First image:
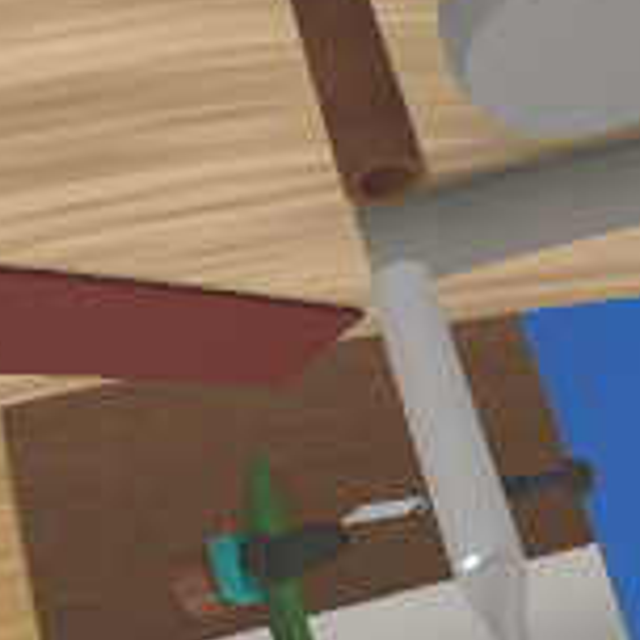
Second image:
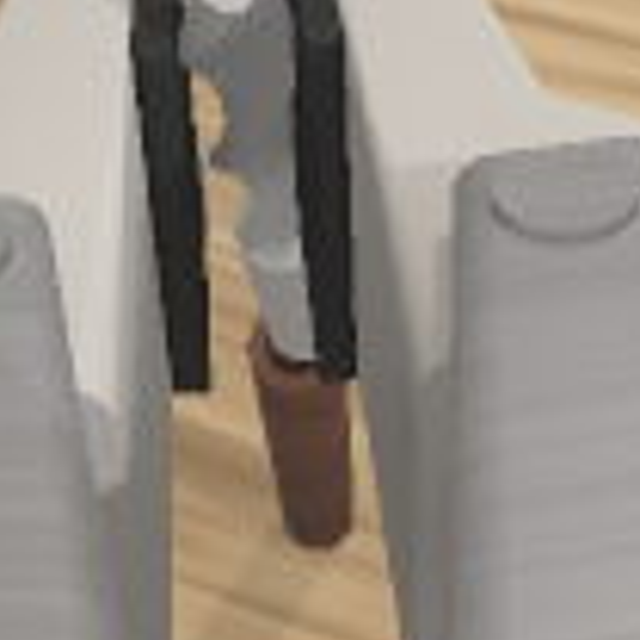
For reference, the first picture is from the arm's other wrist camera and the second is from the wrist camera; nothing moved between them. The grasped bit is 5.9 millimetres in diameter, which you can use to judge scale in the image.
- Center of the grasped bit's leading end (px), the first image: (398, 277)
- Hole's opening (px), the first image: (385, 181)
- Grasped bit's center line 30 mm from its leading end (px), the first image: (487, 559)
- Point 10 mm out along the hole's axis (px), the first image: (410, 260)
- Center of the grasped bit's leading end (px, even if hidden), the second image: (305, 329)
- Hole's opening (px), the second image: (295, 345)
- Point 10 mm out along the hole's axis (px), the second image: (289, 301)
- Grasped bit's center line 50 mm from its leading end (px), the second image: (252, 121)
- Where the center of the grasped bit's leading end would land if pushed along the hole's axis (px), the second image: (312, 387)
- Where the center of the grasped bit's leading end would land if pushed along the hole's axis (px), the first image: (364, 164)

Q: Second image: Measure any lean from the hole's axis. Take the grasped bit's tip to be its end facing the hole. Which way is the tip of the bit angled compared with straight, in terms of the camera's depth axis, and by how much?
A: Away from the camera, 11°

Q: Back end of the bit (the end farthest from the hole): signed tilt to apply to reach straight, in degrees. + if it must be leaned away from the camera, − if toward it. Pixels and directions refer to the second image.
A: 11°

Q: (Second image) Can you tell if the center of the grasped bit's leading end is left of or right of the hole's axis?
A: Right

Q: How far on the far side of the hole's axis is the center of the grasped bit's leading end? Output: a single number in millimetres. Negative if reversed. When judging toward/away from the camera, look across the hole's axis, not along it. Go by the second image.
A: -4

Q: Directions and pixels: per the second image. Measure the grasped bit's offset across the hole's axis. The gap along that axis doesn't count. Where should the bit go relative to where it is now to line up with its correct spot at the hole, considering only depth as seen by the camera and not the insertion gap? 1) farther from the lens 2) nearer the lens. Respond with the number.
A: 1

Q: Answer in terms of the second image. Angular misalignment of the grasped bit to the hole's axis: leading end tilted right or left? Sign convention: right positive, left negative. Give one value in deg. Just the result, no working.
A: 2

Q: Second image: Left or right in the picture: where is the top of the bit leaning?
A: Left

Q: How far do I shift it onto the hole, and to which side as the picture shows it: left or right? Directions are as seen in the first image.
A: 2 mm to the right
